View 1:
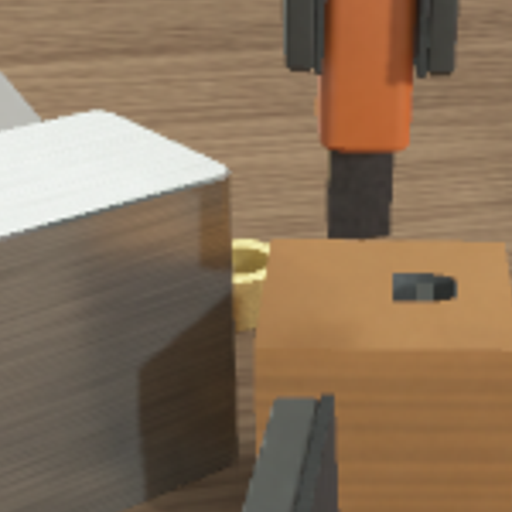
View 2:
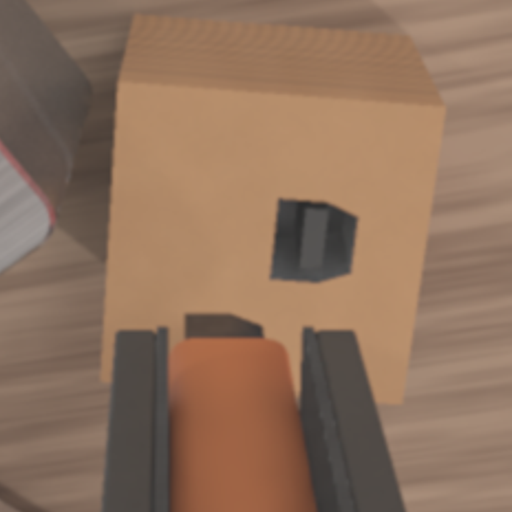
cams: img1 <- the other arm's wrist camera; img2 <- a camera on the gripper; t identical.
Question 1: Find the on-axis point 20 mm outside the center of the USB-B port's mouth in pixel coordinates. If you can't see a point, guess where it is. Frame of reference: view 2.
(328, 328)

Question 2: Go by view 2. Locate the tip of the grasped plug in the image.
(222, 351)

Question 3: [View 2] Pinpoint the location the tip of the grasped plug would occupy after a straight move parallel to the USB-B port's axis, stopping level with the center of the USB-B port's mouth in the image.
(222, 302)

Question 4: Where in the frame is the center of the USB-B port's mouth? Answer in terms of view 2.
(314, 242)

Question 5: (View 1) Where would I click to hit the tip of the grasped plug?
(357, 227)

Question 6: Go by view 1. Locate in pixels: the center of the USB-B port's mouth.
(425, 287)

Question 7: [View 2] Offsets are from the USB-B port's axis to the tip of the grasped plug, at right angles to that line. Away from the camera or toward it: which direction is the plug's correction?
Toward the camera.

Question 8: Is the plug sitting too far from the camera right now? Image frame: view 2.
Yes

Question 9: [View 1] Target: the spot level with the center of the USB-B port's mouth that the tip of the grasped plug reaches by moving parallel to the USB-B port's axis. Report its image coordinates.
(357, 312)

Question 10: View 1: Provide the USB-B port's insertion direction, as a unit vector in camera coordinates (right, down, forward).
[-0.04, 0.90, 0.43]

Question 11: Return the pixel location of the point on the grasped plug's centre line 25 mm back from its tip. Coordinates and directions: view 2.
(234, 489)

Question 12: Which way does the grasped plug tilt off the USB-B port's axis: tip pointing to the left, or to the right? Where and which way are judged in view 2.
left

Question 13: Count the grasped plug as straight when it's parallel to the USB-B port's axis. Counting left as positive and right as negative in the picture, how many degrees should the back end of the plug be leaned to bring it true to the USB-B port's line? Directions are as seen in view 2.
2°

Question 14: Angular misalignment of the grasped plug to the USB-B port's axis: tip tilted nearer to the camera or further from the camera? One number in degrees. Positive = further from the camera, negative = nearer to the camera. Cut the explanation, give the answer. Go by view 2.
0

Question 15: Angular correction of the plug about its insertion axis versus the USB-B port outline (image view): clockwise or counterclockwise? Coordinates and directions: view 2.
clockwise

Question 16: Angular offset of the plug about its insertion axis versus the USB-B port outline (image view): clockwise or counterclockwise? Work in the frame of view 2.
counterclockwise

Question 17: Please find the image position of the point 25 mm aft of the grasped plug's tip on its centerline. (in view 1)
(366, 22)

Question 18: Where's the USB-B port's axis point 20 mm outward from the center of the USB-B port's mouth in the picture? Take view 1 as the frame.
(429, 137)

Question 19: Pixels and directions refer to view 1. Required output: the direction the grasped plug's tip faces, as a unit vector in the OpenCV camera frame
[-0.07, 0.91, 0.42]
